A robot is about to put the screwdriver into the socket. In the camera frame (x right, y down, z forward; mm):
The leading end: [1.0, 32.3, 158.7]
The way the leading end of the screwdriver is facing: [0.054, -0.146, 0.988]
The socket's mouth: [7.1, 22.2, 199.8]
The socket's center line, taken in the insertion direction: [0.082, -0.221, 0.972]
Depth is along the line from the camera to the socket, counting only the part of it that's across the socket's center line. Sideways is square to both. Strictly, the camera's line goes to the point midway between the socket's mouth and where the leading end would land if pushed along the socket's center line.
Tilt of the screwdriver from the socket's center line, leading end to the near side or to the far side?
far side

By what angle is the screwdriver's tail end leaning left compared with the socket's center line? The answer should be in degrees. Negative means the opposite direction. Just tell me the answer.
-1

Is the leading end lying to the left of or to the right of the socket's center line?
left

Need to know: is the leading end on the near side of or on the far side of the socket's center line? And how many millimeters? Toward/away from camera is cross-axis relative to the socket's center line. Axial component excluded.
far side, 1.1 mm
